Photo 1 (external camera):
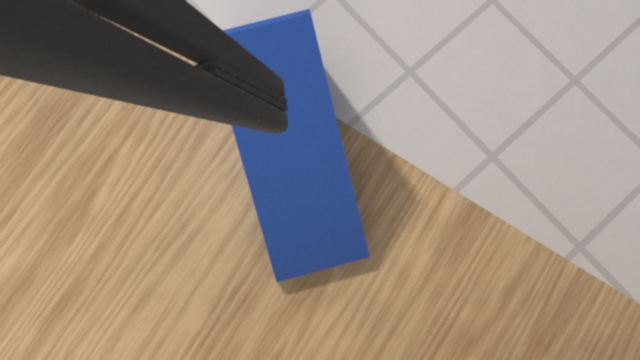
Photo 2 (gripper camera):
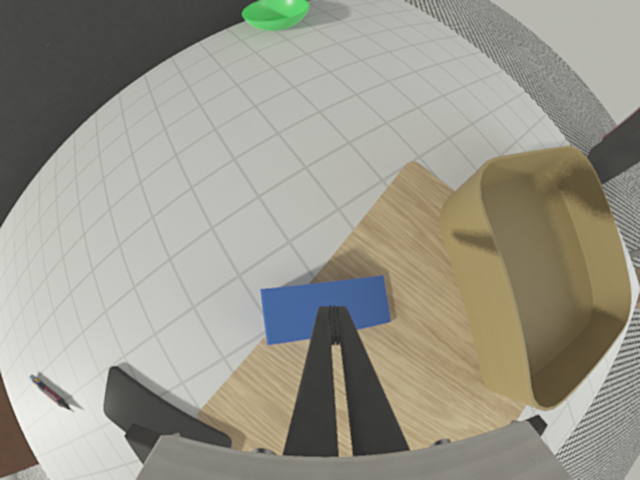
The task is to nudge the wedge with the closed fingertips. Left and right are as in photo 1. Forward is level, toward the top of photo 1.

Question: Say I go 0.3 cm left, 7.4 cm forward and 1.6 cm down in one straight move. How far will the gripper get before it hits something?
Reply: All the way
